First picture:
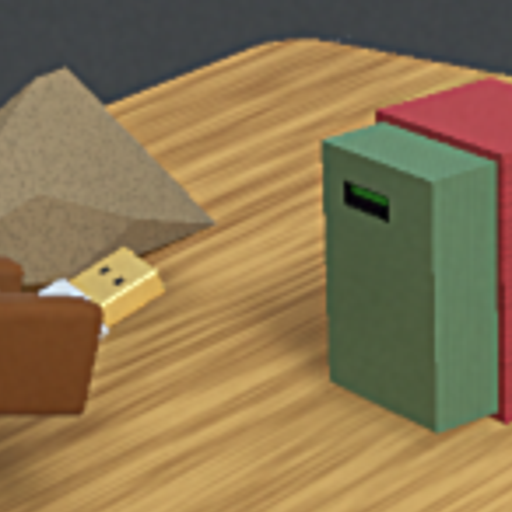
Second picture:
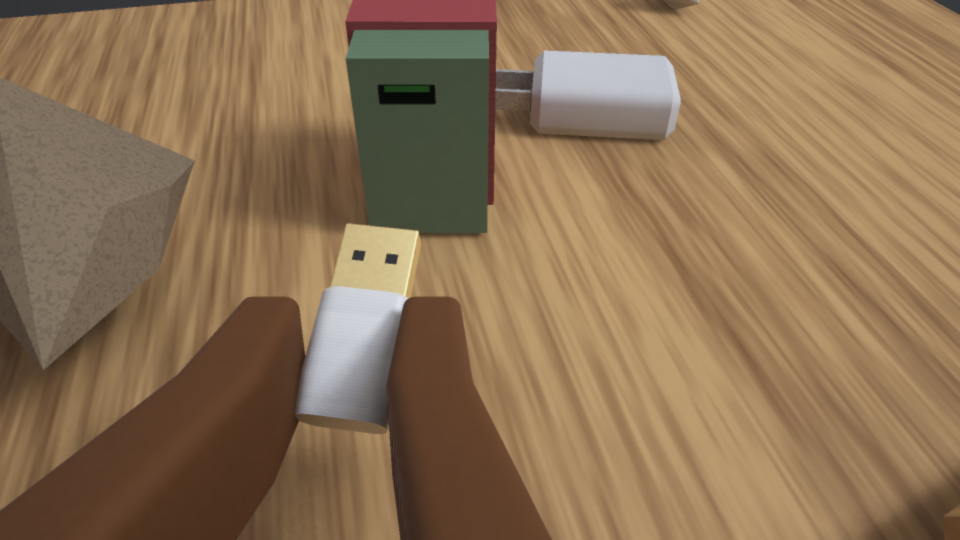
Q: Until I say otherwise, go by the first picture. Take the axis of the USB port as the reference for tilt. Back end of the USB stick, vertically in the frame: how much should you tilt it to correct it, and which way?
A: 15°, up
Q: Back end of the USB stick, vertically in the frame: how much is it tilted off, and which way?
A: 15°, down
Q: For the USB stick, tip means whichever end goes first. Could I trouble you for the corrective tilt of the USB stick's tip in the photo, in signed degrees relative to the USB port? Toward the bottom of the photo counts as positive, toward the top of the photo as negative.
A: +15°
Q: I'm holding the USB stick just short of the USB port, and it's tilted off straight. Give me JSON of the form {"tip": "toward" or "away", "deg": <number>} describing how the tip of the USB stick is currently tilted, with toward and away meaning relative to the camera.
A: {"tip": "toward", "deg": 16}
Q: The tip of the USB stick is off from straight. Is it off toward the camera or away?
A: toward
